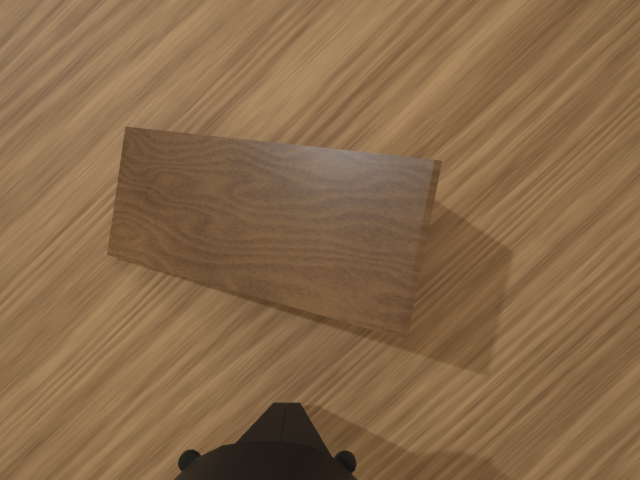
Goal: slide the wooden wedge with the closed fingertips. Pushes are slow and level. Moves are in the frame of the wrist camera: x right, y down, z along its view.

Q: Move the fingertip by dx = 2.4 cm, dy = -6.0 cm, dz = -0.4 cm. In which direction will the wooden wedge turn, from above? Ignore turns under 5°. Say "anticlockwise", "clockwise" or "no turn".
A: anticlockwise

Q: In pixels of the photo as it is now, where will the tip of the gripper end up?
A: [351, 250]

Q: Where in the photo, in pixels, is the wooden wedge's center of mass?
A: [293, 224]
